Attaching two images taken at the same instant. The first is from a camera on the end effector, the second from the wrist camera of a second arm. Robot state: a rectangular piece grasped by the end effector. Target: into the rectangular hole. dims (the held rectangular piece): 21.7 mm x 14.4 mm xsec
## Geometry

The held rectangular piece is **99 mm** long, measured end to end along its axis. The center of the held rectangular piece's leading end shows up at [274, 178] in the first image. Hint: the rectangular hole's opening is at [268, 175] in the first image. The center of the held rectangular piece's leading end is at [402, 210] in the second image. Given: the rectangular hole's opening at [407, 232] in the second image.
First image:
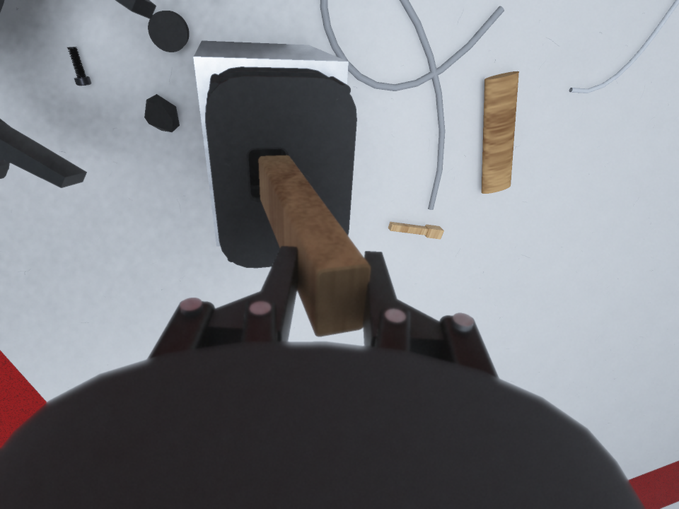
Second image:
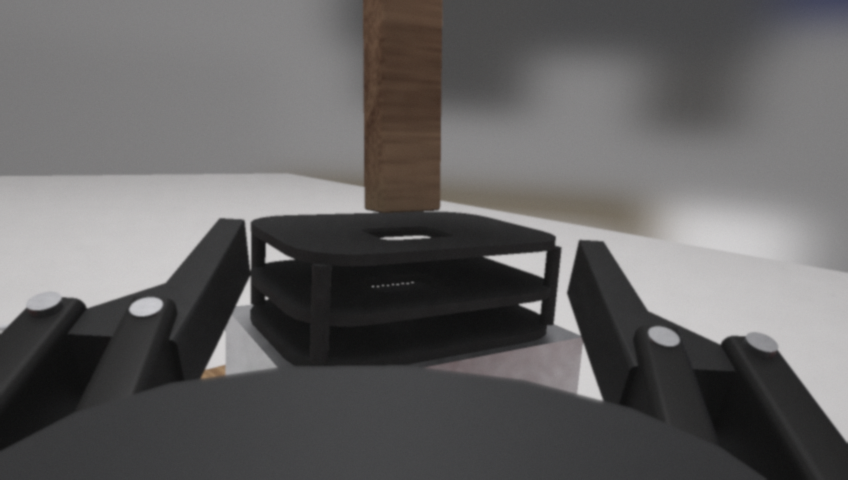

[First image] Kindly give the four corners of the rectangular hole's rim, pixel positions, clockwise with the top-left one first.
[248, 150], [286, 149], [287, 198], [251, 200]
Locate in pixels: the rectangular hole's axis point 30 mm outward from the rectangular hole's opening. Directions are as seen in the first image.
[275, 200]
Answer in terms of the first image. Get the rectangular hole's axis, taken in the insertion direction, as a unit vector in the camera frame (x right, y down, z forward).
[-0.25, -0.51, 0.82]
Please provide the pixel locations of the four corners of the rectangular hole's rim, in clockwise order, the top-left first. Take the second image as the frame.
[361, 229], [425, 226], [453, 235], [386, 239]
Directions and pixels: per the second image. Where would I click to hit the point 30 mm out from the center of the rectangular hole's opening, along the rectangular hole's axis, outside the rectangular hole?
[412, 139]
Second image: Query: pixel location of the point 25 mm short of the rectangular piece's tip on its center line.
[402, 132]
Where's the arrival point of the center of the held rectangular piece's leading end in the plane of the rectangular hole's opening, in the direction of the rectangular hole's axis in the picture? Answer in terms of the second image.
[401, 231]
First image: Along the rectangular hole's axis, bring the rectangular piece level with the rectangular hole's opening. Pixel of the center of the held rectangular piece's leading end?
[273, 173]
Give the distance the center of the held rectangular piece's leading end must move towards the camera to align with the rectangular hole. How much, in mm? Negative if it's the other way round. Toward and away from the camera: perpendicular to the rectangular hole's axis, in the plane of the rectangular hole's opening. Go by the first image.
-0.4
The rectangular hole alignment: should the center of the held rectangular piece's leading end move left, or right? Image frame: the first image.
Left
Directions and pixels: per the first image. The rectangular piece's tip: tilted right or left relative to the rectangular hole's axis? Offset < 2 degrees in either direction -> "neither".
Left
